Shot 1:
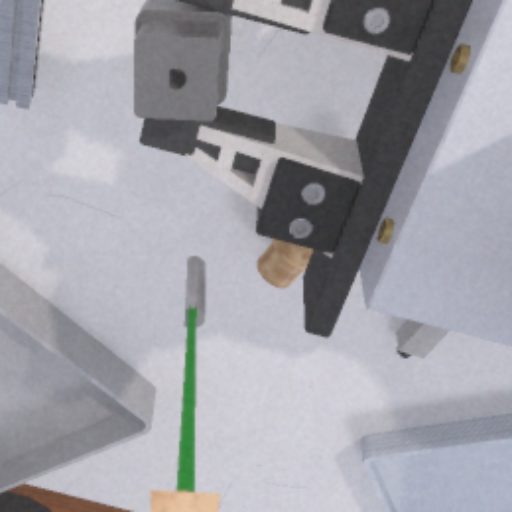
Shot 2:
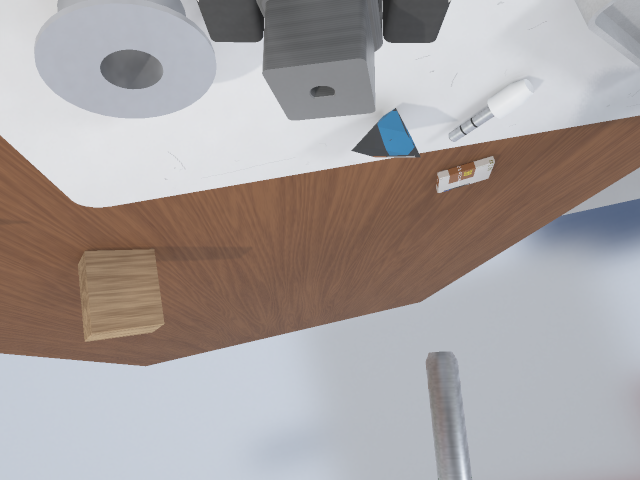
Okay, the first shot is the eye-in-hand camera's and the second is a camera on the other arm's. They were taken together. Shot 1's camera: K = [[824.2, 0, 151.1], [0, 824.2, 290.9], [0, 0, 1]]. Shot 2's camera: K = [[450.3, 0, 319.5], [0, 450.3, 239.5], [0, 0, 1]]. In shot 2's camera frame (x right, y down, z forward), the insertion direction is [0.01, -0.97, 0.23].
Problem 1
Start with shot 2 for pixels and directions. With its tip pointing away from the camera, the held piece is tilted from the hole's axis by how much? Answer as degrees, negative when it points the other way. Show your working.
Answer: Tip at (440,352)
10 mm back along its center line: (451,445)
If it were straight, that would be at (445,444)
The difference has a component of 1.3 px towards the camera
At about 2.37 px/mm, that's 1.3 / 2.37 = 0.5 mm
Its tail end leans asin(0.5 / 10) = 3° that way, so its tip points away from the camera
So: 3

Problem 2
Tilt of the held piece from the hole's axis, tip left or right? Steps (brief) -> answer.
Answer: Tip at (440,352)
10 mm back along its center line: (451,445)
If it were straight, that would be at (445,444)
The difference has a component of 5.3 px right
At about 9.3 px/mm, that's 5.3 / 9.3 = 0.6 mm
Its tail end leans asin(0.6 / 10) = 3° that way, so its tip points left
So: Left

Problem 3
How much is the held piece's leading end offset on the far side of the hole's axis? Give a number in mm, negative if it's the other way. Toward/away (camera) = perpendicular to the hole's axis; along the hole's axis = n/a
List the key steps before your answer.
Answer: Shot 2: tip at (440,352), hole at (322,93)
Shot 1: tip at (194,262), hole at (175,79)
Let g be the gap along the axis, d the offset away from shot 2's camera, and s the offset to the right in shot 2
s ≈ 15.1 mm
In shot 2 it looks 28.5 mm out along the axis: 0.85 g + 0.52 d - 0.06 s = 28.5
In shot 1 it looks 10.5 mm across the axis (right is positive): -0.99 d + 0.16 s = 10.5
Solving: g = 39.6 mm, d = -8.2 mm
So: -8.2

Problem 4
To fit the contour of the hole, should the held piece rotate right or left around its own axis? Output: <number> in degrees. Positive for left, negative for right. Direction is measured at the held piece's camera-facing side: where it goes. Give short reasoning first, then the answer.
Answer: Across its tip, its midline runs from (428,352) to (452,351)
Matched to the hole, that would run from (428,352) to (452,351)
So it's rolled about 0°
So: 0
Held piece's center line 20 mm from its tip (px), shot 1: (191,346)
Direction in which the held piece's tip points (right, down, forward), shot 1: [0.06, -0.58, 0.81]
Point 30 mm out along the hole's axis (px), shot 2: (320,282)
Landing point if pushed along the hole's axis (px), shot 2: (425,54)
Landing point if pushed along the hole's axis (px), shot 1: (208,161)

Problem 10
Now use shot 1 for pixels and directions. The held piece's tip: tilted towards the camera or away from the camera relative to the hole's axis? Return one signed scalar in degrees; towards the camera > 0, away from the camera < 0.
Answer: 3

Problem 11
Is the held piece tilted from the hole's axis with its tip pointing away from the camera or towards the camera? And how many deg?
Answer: 3° towards

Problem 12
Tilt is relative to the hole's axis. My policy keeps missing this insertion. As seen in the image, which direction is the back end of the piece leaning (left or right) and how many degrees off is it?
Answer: Right, 3 degrees
